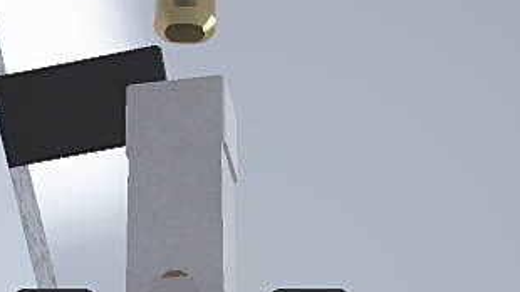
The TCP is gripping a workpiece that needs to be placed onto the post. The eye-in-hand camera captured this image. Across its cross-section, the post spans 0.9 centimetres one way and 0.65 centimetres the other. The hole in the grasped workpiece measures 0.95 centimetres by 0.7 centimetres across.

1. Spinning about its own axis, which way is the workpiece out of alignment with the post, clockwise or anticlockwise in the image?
It's out anticlockwise.

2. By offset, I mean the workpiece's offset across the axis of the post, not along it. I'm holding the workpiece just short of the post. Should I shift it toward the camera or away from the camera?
I should shift it toward the camera.

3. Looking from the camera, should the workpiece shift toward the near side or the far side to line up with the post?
Near side

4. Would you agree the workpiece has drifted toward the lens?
No

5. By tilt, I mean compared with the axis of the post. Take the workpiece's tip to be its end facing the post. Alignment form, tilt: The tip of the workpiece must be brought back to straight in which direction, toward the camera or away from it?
The tip must be brought back 13.1° away from the camera.

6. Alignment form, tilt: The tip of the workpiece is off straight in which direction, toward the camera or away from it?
The tip is off straight by 13.1° toward the camera.

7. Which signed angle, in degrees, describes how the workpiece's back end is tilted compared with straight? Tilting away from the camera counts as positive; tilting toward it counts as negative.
+13.1°
